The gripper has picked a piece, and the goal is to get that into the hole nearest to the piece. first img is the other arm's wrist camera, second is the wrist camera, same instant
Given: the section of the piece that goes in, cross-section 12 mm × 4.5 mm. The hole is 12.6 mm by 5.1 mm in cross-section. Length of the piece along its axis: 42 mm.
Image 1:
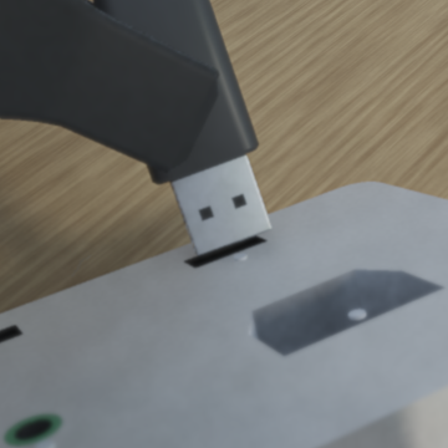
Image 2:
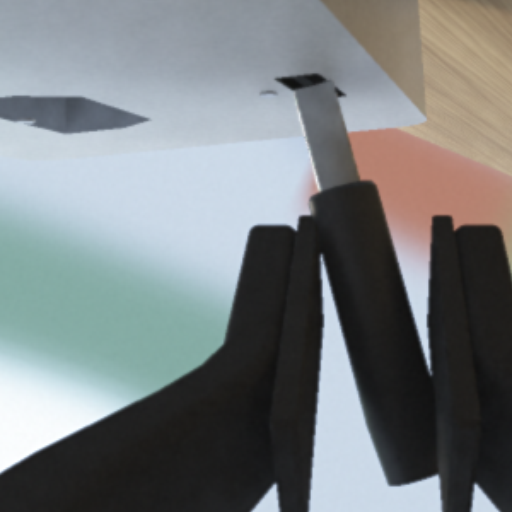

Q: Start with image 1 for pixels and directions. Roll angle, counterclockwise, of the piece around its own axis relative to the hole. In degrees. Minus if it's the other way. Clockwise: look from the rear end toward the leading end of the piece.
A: -15.3

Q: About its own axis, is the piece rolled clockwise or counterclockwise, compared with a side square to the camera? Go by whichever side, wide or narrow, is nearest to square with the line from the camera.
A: counterclockwise

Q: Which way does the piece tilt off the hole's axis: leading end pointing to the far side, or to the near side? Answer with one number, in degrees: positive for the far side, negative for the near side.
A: -11.3

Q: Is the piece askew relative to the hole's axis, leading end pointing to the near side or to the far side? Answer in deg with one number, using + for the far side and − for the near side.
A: -11.3

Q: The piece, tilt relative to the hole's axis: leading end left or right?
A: right

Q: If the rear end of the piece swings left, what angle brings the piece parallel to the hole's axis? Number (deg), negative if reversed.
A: -6.1

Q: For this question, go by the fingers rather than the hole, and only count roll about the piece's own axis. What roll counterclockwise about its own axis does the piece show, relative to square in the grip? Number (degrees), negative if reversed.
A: -2.2

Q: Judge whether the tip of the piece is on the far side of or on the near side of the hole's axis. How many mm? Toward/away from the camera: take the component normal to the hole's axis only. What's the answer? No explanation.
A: 0 mm

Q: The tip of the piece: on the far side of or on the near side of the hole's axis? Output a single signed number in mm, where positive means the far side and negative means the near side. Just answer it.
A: 0
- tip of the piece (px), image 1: (233, 241)
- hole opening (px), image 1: (225, 251)
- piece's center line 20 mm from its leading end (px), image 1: (189, 116)
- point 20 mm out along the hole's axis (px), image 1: (194, 124)
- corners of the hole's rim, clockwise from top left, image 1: (182, 261), (253, 234), (268, 240), (195, 268)
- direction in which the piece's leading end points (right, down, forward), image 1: [0.33, 0.93, 0.18]
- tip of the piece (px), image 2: (314, 99)
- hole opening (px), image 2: (312, 87)
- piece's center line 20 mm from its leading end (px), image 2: (360, 266)
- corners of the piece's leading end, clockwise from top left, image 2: (292, 88), (332, 78), (334, 109), (299, 118)
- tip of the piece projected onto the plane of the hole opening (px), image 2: (314, 90)
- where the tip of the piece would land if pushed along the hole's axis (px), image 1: (235, 248)

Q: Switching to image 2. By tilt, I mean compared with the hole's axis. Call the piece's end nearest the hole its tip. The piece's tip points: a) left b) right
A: a

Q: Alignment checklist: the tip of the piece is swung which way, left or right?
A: left
